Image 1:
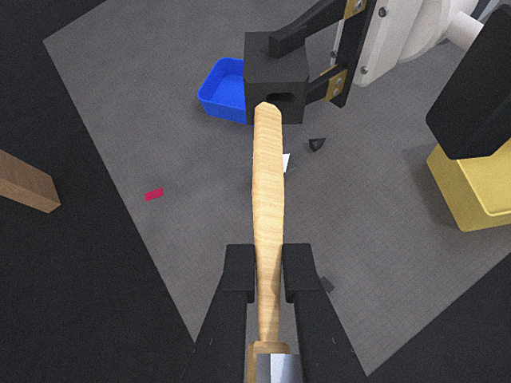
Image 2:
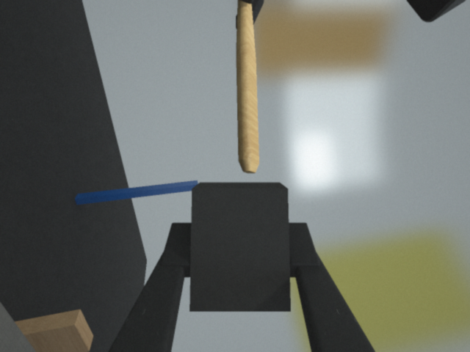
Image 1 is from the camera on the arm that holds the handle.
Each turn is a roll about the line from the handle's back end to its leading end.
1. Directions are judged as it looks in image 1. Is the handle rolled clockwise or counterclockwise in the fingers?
Clockwise

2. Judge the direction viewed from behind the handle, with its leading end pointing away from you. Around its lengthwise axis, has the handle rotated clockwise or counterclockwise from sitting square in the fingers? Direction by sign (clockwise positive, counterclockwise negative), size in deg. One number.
24

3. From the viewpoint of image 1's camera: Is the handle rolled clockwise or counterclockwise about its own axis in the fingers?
Clockwise

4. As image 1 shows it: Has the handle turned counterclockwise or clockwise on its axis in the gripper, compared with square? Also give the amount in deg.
24 degrees clockwise
